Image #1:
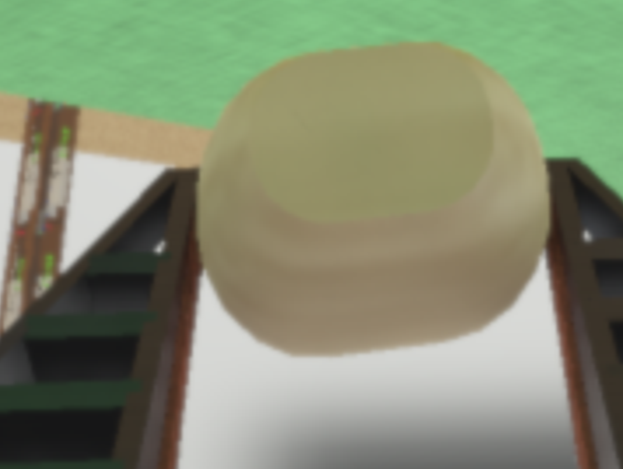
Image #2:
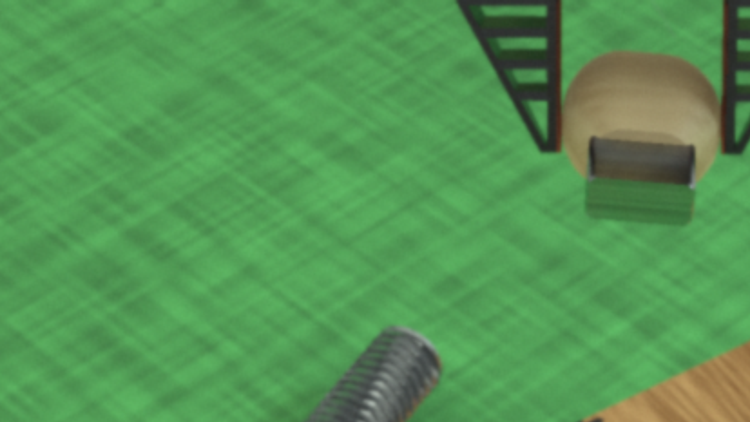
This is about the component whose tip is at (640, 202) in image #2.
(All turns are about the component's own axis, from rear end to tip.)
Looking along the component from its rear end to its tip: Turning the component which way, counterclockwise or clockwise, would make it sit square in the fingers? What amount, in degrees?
Clockwise, 5 degrees
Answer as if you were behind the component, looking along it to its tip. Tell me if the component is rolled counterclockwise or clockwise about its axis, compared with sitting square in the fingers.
Counterclockwise
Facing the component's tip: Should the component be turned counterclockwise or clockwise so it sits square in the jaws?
Counterclockwise
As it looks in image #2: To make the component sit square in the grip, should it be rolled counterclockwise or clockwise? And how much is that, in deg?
Counterclockwise, 5 degrees
